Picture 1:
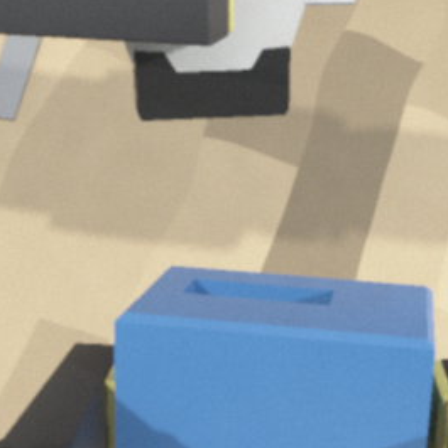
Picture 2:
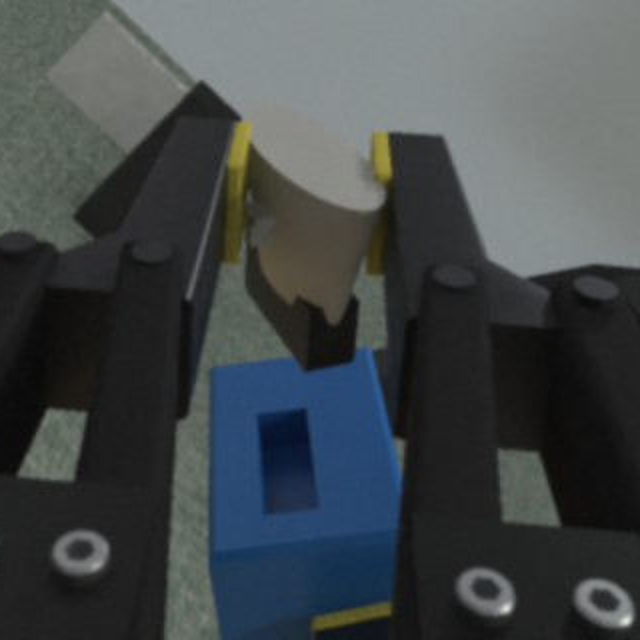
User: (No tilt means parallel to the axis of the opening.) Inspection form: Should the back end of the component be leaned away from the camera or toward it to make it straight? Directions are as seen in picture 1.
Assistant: The back end should be leaned 10° away from the camera.
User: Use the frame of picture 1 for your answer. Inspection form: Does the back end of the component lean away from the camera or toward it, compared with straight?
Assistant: The back end leans 10° toward the camera.
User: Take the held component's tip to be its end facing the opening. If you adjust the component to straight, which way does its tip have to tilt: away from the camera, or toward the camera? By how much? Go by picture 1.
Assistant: Toward the camera, 10 degrees
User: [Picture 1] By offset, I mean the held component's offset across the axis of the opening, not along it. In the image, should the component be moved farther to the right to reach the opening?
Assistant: Yes
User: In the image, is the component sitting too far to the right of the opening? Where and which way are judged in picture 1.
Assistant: No
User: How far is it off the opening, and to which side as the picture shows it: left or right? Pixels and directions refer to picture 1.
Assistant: 9.0 mm to the left
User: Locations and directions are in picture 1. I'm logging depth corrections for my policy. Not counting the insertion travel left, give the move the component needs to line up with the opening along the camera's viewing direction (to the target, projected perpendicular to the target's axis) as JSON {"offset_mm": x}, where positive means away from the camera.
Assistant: {"offset_mm": 3.1}
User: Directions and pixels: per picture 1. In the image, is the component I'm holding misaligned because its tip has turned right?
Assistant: Yes
